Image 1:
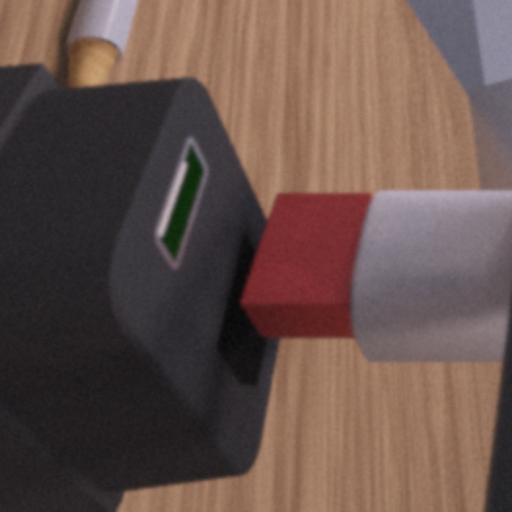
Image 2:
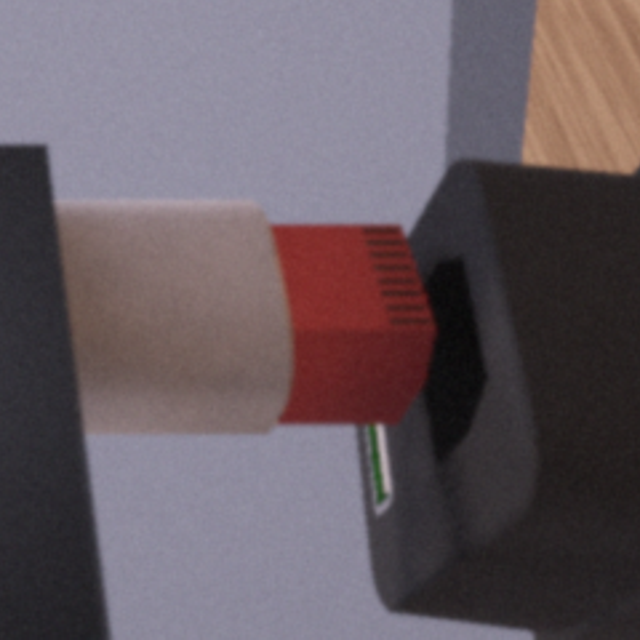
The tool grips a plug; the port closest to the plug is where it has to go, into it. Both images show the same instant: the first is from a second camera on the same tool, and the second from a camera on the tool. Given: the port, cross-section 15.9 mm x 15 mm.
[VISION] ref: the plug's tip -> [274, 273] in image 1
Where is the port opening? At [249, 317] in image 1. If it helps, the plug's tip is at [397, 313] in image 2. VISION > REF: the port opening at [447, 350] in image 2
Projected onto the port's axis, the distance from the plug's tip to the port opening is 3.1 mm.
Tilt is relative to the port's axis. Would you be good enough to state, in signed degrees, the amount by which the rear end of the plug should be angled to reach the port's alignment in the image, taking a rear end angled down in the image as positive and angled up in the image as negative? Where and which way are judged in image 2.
-6°

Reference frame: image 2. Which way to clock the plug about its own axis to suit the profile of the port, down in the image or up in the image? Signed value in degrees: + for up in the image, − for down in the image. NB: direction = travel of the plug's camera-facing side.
-4

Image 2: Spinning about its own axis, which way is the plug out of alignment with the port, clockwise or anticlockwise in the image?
It's out anticlockwise.

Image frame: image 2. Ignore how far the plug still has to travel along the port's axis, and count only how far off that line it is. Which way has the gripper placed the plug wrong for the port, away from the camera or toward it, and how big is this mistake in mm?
Away from the camera, 4.2 mm.

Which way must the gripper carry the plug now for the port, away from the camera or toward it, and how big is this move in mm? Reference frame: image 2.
Toward the camera, 4.2 mm.

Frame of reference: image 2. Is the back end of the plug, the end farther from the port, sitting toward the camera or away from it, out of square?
Toward the camera

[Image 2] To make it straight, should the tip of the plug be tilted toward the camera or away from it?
The tip should be tilted 4° toward the camera.

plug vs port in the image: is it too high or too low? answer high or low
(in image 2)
high

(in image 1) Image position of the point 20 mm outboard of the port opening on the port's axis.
[406, 298]

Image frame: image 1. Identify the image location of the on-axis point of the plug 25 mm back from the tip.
[465, 273]

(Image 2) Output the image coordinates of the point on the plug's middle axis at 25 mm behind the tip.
[135, 313]

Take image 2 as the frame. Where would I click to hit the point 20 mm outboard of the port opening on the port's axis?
[223, 325]

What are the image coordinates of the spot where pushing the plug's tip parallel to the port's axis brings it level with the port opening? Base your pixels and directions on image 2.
[430, 317]

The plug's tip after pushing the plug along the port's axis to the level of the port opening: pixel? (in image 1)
[250, 276]
